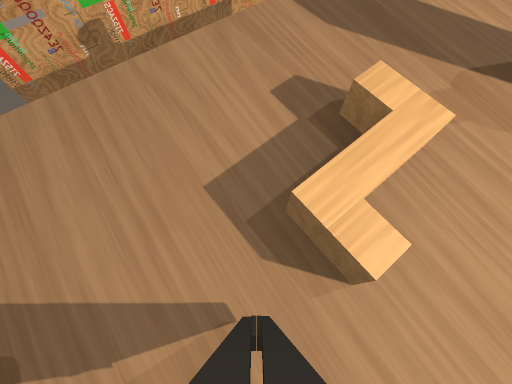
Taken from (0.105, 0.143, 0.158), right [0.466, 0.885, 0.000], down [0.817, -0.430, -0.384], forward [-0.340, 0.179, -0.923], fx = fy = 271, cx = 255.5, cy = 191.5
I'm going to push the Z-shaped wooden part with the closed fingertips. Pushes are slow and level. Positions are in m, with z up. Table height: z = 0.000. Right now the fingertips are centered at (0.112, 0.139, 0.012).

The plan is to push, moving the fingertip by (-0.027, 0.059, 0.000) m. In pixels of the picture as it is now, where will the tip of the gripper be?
(327, 221)

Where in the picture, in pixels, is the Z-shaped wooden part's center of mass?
(367, 165)

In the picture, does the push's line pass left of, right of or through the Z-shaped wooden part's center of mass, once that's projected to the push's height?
Through it

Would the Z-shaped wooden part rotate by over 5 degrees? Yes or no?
No
